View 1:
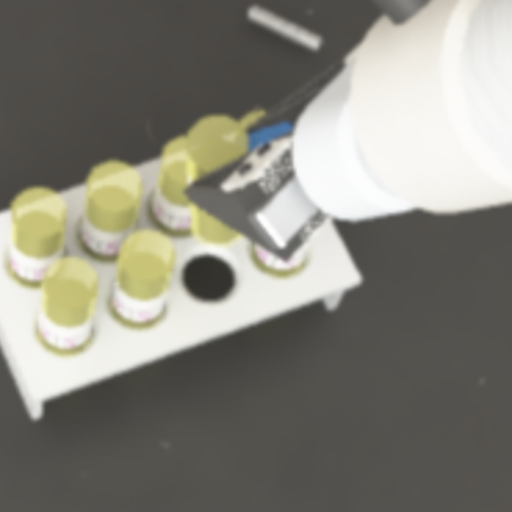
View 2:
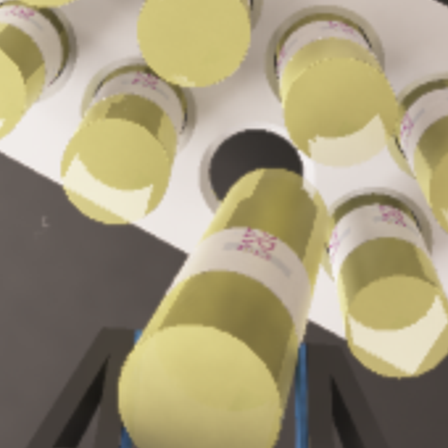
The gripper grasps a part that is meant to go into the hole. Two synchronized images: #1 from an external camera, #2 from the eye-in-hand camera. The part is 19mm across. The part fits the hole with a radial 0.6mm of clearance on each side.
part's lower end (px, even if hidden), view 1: [218, 224]
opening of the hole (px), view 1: [209, 274]
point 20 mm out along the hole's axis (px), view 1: [216, 249]
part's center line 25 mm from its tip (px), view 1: [218, 196]
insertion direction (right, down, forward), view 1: [-0.04, 0.36, 0.93]
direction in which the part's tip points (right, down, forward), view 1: [0.11, 0.27, 0.96]
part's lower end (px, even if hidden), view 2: [276, 218]
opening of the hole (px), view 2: [256, 177]
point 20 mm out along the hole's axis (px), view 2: [257, 214]
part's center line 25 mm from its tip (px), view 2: [254, 271]
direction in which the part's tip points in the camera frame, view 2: [0.23, -0.11, 0.97]
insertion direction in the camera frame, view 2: [0.07, -0.17, 0.98]
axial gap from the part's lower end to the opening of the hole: 30.1 mm
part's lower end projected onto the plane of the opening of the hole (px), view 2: [272, 163]
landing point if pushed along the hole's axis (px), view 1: [207, 263]
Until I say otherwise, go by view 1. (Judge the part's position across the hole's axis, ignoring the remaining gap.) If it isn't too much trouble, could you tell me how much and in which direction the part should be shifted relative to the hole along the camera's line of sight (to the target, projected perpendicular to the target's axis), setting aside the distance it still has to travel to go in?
4.2 mm toward the camera
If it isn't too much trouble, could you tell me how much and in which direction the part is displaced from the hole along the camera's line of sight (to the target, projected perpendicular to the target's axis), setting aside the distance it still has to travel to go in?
4.2 mm away from the camera
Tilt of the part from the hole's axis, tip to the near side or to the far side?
far side
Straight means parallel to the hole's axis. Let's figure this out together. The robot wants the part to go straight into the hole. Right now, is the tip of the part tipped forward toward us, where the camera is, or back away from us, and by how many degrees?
Back away from us, 7 degrees.
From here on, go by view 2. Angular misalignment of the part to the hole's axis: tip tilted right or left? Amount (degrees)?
right, 9 deg
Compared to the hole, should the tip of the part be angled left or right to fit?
Left.
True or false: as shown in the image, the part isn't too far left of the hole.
True
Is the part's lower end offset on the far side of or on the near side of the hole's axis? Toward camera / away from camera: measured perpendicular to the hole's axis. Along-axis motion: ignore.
near side
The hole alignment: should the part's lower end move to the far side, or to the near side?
far side
